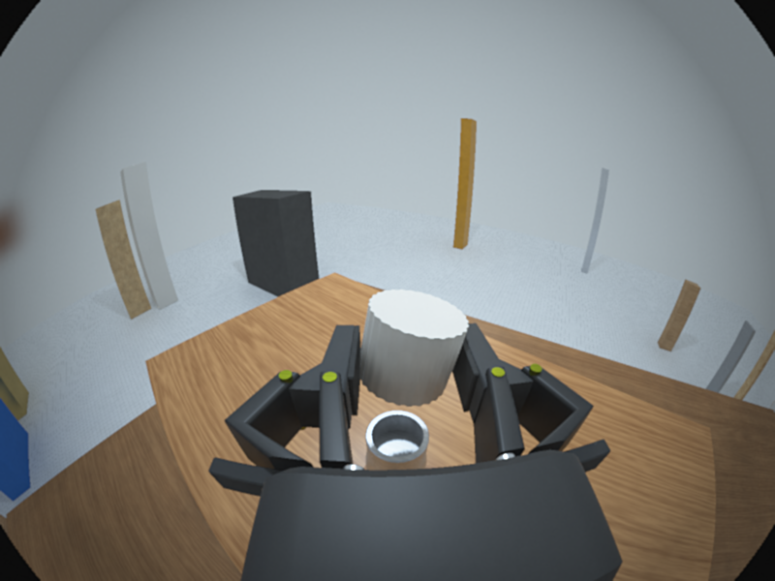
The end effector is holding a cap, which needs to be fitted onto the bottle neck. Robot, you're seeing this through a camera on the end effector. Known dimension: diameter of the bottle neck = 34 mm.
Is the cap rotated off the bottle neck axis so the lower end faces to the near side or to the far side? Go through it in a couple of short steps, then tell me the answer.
If it were straight, the cap would be seen about 44° from end-on
It's seen about 52° from end-on
Its top leans 52 - 44 = 8° to the far side, so its lower end points to the near side
Answer: near side
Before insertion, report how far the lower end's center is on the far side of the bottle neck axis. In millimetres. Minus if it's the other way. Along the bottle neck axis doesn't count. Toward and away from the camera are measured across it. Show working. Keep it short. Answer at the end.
Lower end at (402, 374), bottle neck at (397, 434)
Gap along the axis ≈ 42.0 mm
Pushed straight on, it lands at (399, 427)
Its miss has a component of 7.6 px to the far side
Scale that way ≈ 1.51 px/mm
Offset = 7.6 / 1.51 = 5.0 mm
Answer: 5.0
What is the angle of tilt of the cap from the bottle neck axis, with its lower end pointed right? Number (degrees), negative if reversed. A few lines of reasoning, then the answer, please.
Lower end at (402, 374)
30 mm back along its center line: (418, 315)
If it were straight, that would be at (404, 318)
The difference has a component of 13.7 px right
At about 2.61 px/mm, that's 13.7 / 2.61 = 5.2 mm
Its top leans asin(5.2 / 30) = 10° that way, so its lower end points left
Answer: -10
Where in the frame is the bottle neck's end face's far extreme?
(398, 410)
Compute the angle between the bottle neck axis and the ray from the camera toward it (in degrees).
32 deg
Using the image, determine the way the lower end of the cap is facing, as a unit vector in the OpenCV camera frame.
[-0.18, 0.91, 0.37]
